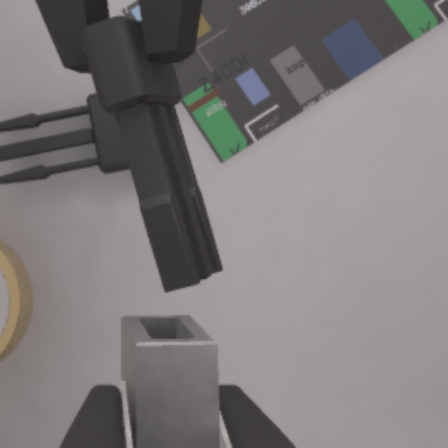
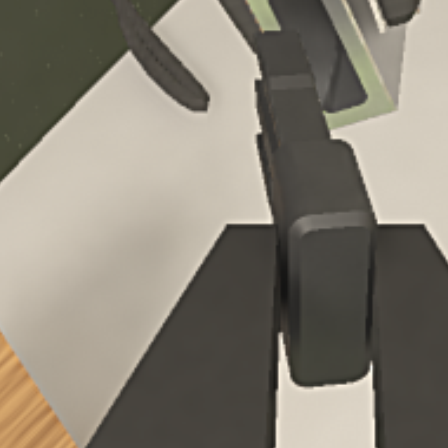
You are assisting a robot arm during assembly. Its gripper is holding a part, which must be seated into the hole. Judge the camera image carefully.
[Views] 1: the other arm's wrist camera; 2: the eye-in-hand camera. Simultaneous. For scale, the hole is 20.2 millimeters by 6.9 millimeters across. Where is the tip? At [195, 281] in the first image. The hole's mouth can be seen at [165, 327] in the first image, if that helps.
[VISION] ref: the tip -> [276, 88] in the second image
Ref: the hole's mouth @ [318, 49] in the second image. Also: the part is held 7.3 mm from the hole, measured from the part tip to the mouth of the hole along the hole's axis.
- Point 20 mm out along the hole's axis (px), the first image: [163, 202]
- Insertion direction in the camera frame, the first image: [0.01, 0.99, -0.15]
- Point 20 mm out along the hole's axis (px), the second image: [299, 131]
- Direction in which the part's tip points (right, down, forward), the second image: [-0.16, -0.64, 0.75]
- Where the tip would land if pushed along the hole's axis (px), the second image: [284, 60]
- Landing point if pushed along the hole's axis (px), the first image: [196, 327]
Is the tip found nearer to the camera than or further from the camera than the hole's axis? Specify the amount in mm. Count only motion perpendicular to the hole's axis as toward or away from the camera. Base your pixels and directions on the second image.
Further, 3.0 mm
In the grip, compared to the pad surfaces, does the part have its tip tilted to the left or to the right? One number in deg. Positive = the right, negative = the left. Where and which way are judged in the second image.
-9
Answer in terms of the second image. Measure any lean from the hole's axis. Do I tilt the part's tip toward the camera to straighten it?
Yes.
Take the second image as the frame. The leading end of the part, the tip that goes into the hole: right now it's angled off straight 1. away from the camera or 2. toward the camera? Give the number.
1
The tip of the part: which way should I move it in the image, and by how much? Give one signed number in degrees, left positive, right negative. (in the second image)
-15°
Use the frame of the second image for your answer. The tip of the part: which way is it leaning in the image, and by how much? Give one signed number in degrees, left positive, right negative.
15°
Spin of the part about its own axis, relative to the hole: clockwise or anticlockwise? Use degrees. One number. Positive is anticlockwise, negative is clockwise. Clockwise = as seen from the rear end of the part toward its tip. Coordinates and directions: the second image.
-24
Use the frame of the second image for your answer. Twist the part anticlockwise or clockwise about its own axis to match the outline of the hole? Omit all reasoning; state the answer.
Anticlockwise
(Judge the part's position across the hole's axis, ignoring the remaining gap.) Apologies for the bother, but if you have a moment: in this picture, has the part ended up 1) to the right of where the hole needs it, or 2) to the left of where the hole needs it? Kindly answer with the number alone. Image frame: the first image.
1
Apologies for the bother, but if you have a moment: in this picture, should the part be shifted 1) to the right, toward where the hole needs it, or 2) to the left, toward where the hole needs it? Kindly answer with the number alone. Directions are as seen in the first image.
2
